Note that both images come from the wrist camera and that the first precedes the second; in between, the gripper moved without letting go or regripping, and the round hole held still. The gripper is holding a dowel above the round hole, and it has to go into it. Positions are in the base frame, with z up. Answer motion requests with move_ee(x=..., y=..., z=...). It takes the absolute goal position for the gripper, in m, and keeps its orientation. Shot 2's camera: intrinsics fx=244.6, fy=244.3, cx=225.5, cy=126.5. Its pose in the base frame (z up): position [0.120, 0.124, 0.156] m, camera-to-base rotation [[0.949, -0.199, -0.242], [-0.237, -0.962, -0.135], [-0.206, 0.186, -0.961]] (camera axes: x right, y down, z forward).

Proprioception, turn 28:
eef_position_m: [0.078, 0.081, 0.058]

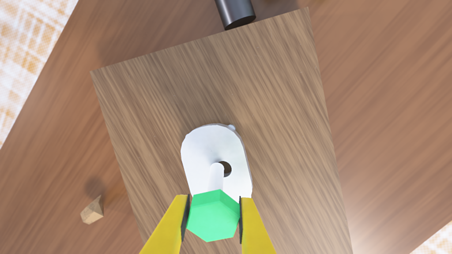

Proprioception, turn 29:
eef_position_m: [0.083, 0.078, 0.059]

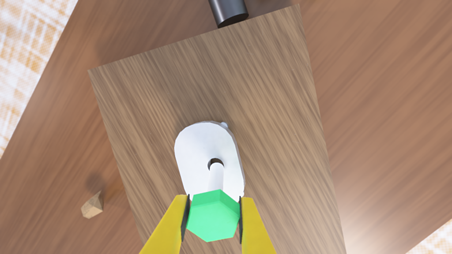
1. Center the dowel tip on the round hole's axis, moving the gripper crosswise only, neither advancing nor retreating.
move_ee(x=0.081, y=0.078, z=0.059)
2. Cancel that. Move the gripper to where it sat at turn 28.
move_ee(x=0.078, y=0.081, z=0.058)
